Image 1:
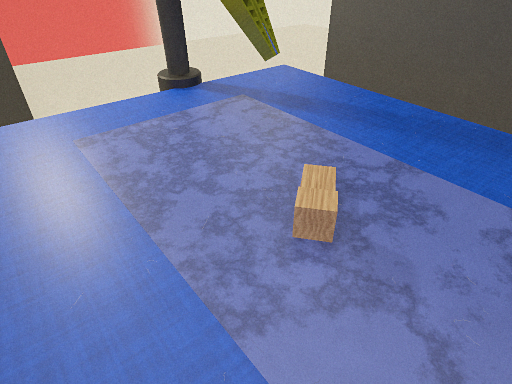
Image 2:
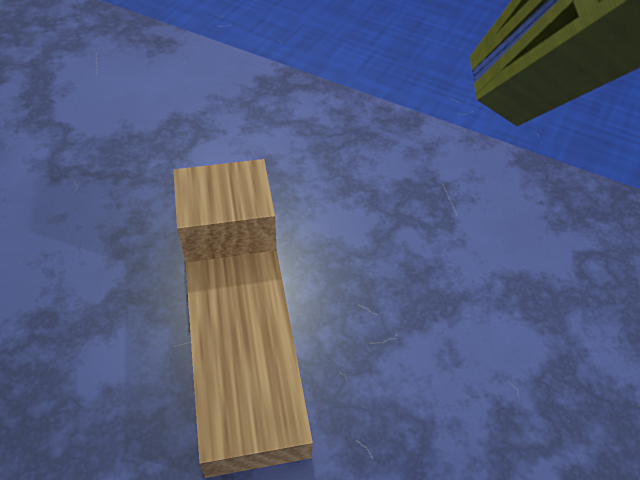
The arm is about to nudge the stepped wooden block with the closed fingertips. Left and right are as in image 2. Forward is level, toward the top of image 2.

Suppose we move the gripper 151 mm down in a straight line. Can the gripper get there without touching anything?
No
